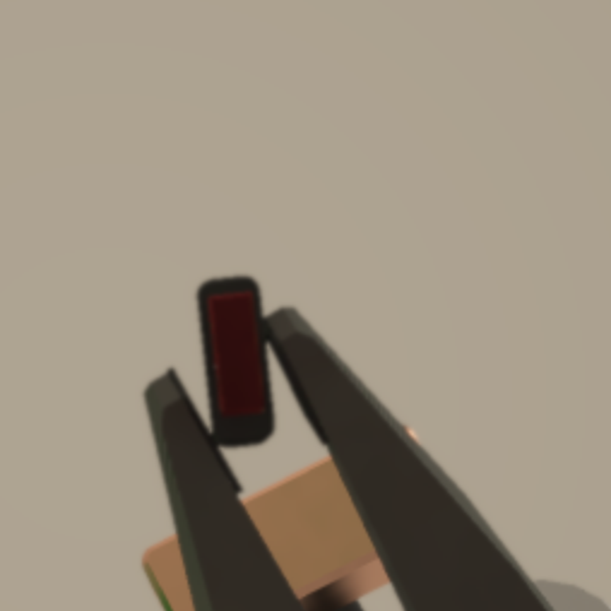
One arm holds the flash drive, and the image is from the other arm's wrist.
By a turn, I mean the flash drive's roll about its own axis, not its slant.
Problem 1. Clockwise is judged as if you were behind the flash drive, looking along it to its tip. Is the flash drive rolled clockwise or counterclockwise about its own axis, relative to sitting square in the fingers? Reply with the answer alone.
Counterclockwise
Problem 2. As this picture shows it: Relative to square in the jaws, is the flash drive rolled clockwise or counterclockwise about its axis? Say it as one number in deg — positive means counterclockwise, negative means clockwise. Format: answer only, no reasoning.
-23
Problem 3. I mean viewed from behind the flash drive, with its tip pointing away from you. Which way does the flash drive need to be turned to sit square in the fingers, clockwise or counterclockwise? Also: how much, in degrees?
Clockwise, 23 degrees
